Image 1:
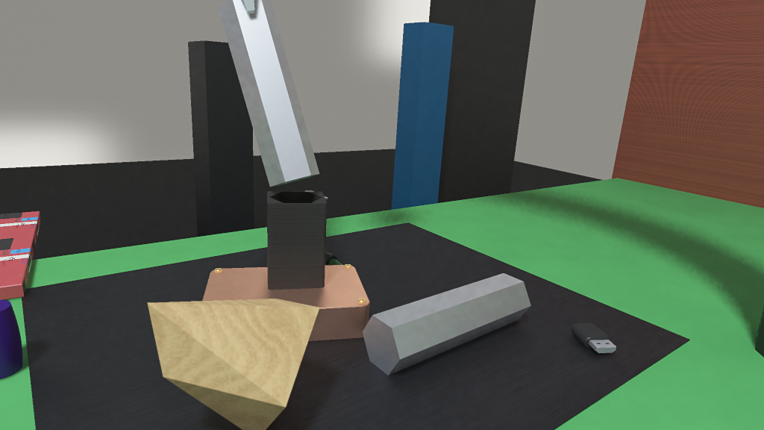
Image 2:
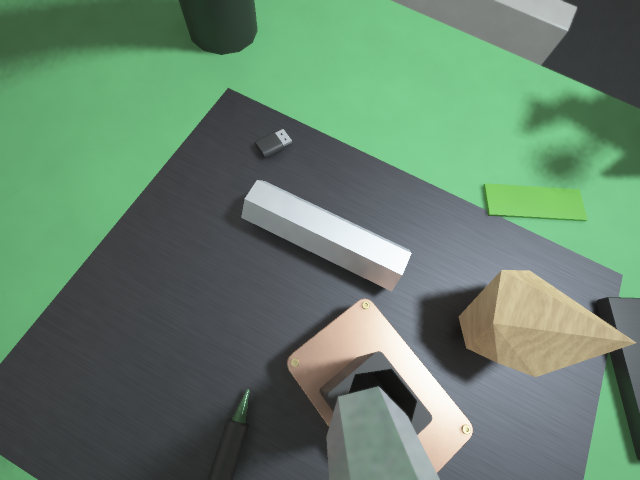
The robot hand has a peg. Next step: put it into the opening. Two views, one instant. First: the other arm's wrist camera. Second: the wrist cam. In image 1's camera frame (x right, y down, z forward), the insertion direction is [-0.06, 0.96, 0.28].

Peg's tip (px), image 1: (295, 180)
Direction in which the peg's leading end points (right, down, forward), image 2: [-0.02, -0.01, 1.00]
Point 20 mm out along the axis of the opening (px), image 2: (390, 411)

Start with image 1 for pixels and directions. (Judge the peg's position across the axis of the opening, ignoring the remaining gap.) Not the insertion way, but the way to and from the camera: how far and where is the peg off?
10 mm too far from the camera

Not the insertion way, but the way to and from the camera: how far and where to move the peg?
10 mm closer to the camera

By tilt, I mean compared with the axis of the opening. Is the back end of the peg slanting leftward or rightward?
It slants leftward.

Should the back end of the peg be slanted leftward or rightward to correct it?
It should be slanted rightward.

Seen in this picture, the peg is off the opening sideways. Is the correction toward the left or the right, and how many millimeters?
Toward the right, 1 mm

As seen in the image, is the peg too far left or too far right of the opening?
Too far left
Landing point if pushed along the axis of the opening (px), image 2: (363, 423)
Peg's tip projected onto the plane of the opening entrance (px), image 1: (295, 193)

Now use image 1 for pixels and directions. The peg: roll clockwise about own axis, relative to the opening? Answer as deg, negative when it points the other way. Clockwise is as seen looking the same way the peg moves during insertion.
-7

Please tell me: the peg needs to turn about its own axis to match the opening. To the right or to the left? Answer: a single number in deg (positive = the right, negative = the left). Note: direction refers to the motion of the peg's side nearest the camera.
-7
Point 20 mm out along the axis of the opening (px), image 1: (296, 168)
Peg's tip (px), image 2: (366, 426)
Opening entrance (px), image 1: (296, 197)
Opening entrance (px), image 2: (379, 407)
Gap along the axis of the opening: 9 mm
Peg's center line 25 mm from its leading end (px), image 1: (285, 145)

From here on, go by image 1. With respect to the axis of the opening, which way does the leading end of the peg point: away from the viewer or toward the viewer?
Toward

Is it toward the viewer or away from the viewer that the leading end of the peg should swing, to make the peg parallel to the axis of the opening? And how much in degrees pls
15° away

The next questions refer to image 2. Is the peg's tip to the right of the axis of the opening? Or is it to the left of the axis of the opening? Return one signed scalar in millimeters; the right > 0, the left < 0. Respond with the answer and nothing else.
-8

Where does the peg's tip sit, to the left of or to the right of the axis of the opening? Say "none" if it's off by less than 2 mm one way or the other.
Left
